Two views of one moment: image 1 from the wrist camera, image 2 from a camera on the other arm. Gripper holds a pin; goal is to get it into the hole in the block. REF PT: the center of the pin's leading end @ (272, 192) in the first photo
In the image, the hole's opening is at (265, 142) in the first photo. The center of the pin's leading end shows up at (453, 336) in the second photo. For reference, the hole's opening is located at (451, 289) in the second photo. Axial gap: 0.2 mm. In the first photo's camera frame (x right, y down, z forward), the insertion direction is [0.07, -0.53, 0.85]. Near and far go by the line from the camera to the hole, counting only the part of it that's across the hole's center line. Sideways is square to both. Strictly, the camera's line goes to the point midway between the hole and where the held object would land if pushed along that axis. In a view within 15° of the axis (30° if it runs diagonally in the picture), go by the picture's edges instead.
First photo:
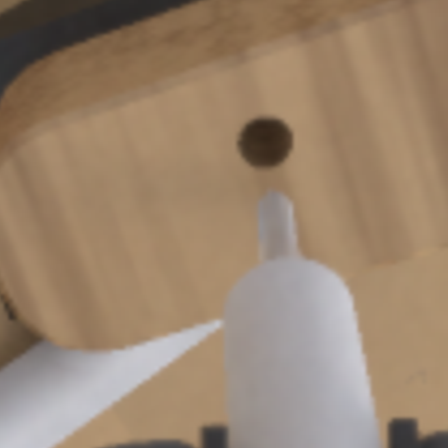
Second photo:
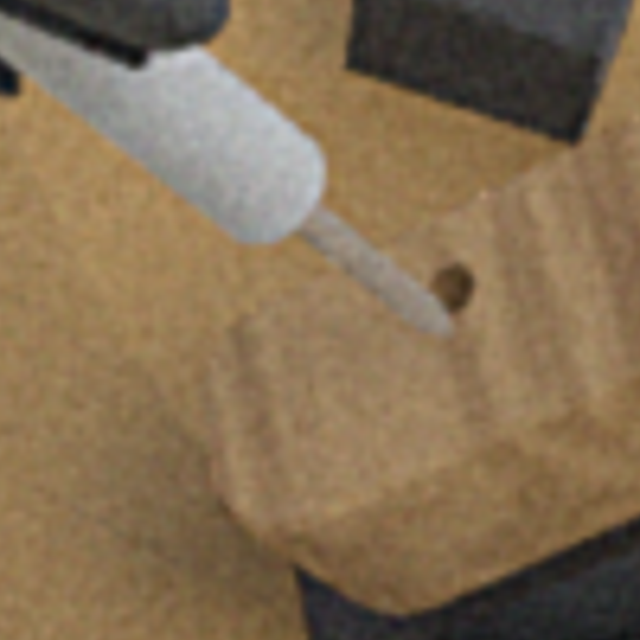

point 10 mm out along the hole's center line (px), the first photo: (271, 184)
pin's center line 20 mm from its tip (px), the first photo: (282, 277)
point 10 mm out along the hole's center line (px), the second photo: (390, 241)
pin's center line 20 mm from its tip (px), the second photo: (326, 233)
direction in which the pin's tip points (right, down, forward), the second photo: [0.56, 0.49, 0.67]
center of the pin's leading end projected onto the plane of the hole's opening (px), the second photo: (454, 337)
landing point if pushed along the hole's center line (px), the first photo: (272, 191)
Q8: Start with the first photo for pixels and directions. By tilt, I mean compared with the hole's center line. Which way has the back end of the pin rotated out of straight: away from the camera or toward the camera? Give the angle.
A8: Toward the camera, 2°
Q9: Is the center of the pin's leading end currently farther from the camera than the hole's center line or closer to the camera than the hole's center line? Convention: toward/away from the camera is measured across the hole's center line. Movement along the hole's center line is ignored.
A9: farther
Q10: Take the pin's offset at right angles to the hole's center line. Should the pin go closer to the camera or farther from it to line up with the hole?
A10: Closer
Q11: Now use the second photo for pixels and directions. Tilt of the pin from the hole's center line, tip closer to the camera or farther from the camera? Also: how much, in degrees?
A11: 2° closer
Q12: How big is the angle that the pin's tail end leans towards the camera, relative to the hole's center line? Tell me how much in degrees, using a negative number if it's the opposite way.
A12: -2
